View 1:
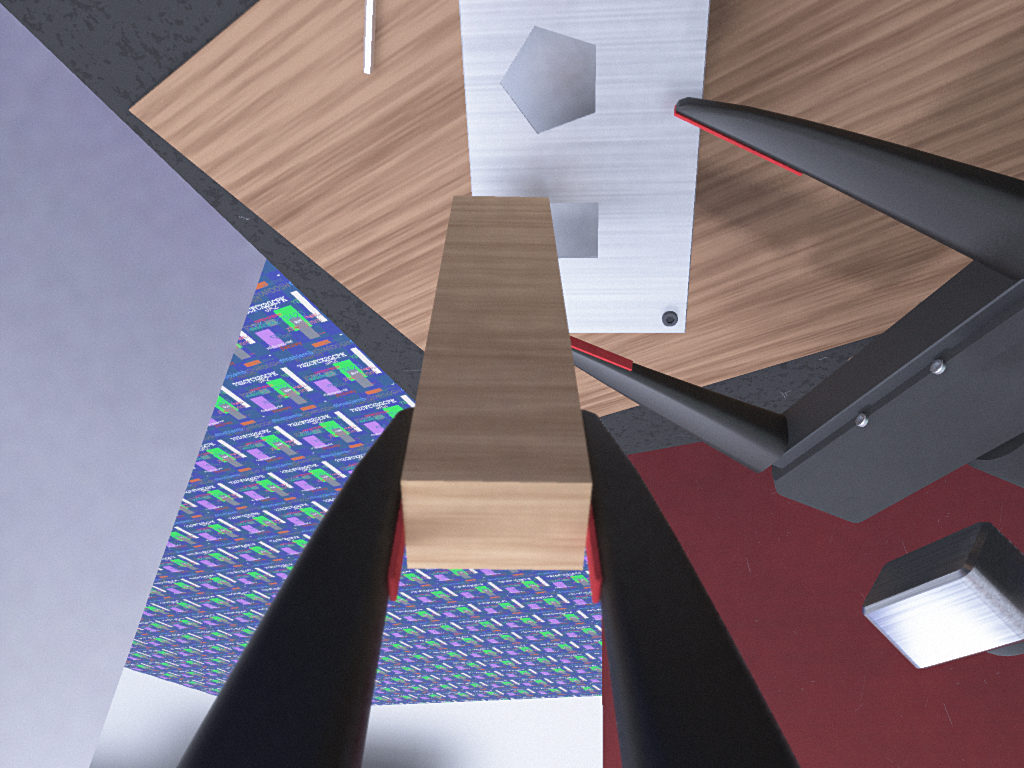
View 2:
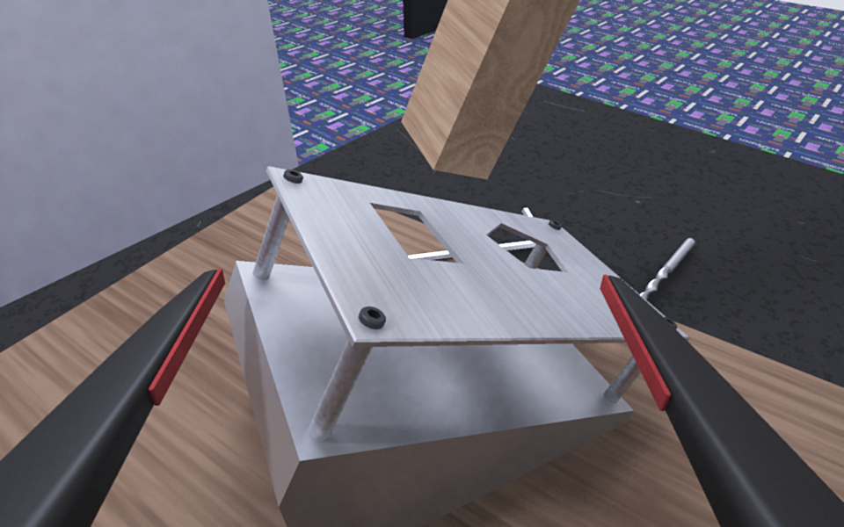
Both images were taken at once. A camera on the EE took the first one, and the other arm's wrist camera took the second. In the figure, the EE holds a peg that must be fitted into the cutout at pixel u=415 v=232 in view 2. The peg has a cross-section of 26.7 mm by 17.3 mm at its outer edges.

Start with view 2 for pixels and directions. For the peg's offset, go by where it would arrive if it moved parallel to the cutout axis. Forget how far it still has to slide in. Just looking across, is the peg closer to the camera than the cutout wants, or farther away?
farther away
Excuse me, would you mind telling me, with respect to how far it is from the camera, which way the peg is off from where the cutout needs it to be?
Too far from the camera
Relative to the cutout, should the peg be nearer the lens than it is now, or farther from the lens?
Nearer
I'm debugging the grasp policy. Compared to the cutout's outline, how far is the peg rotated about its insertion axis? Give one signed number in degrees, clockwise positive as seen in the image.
4.0°
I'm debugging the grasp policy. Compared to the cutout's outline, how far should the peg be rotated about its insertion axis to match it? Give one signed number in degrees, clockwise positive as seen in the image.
-4.0°
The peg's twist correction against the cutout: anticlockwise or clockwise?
The twist correction is anticlockwise.
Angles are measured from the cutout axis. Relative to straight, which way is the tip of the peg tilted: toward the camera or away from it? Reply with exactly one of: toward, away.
away
